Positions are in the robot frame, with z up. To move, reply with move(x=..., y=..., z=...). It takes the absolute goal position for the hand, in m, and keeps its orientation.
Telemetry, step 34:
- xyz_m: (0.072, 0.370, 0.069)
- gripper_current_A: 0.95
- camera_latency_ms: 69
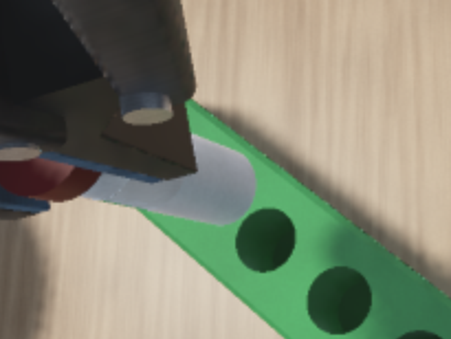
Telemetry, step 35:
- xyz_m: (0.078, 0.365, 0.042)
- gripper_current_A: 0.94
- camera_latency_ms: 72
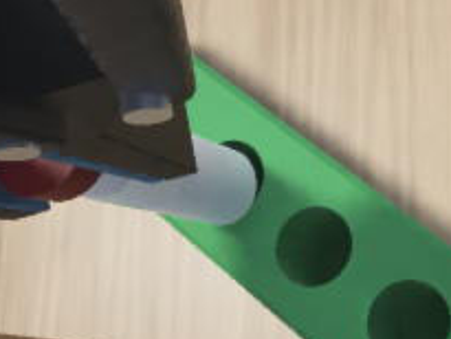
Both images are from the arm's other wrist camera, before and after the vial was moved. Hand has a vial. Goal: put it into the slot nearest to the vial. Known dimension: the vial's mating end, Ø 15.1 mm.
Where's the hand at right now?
(0.078, 0.365, 0.042)
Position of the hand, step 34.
(0.072, 0.370, 0.069)
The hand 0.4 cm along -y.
move(x=0.078, y=0.361, z=0.042)
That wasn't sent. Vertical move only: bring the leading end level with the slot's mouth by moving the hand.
move(x=0.078, y=0.365, z=0.041)
